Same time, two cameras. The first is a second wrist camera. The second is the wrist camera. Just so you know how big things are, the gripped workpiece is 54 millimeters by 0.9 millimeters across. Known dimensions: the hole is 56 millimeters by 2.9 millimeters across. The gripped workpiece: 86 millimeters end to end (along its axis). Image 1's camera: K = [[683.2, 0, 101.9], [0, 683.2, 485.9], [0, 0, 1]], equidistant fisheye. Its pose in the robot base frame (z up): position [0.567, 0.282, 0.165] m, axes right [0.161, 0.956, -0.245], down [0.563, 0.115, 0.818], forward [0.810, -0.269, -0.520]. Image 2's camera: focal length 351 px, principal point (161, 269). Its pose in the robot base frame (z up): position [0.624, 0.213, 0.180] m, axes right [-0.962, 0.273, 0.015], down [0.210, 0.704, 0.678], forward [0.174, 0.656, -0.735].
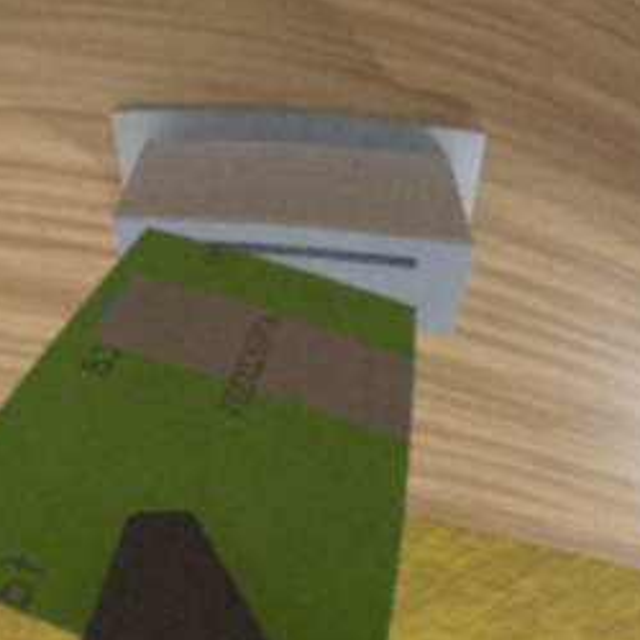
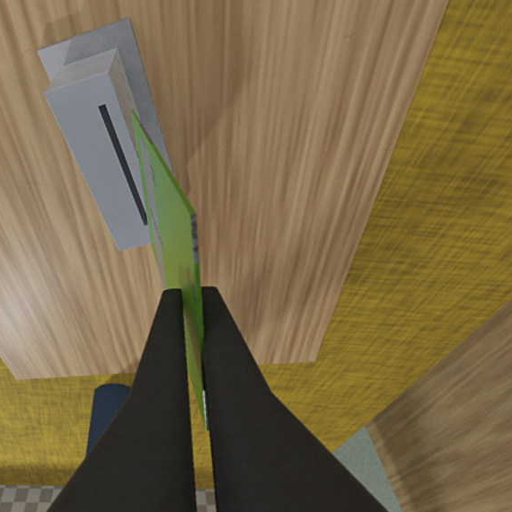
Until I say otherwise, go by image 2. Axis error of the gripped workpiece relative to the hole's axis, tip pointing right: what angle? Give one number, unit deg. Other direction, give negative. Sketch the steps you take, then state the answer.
Tip at (143, 185)
50 mm back along its center line: (166, 250)
If it were straight, that would be at (139, 274)
The difference has a component of 24.3 px right
At about 3.66 px/mm, that's 24.3 / 3.66 = 6.6 mm
Its rear end leans asin(6.6 / 50) = 8° that way, so its tip points left
Answer: -8
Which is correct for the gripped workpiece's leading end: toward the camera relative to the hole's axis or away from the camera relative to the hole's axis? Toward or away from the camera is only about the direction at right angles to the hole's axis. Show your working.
Image 2: tip at (143, 185), hole at (127, 172)
Image 1: tip at (281, 264), hole at (287, 250)
Let g be the gap along the axis, d the offset away from image 2's camera, and s the offset to the right in image 2
s ≈ 6.8 mm
In image 2 it looks 3.7 mm out along the axis: 0.46 g + 0.89 d - 0.04 s = 3.7
In image 1 it looks -0.9 mm across the axis (right is positive): 0.94 d + 0.34 s = -0.9
Solving: g = 15.2 mm, d = -3.4 mm
Answer: Toward
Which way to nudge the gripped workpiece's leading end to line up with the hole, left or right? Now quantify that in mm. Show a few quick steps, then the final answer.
Tip at (143, 185), hole at (127, 172)
Gap along the axis ≈ 15.1 mm
Pushed straight in, it lands at (144, 166)
Its miss has a component of 16.4 px right
Scale that way ≈ 2.41 px/mm
Offset = 16.4 / 2.41 = 6.8 mm
Answer: Left, 6.8 mm
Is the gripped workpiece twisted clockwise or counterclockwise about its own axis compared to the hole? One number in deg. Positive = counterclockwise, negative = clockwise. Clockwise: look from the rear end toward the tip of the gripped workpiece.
-10
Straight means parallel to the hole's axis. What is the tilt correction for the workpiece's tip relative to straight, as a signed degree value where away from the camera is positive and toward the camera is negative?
-10°
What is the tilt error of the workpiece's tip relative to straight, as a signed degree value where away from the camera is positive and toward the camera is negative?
+10°
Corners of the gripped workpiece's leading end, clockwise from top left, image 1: (154, 227), (409, 304), (408, 308), (153, 231)
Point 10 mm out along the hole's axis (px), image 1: (284, 279)
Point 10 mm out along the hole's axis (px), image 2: (125, 184)
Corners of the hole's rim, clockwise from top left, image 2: (97, 106), (105, 104), (150, 224), (144, 225)
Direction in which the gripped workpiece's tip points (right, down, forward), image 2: [-0.17, -0.54, 0.82]
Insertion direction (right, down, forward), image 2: [-0.01, -0.68, 0.73]
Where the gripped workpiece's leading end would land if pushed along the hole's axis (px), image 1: (285, 221)
